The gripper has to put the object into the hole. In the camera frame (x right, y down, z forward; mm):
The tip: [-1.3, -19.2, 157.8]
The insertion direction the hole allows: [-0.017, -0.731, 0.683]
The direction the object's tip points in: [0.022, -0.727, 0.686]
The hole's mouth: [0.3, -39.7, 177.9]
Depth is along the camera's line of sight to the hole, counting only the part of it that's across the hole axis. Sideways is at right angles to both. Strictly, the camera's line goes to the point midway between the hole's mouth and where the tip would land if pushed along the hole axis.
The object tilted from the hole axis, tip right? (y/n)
yes
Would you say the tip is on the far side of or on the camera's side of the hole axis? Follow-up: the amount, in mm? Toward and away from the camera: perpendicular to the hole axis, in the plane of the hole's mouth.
camera's side, 0.7 mm
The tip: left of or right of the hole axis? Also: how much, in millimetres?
left, 2.1 mm
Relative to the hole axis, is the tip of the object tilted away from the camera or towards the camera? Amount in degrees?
0°
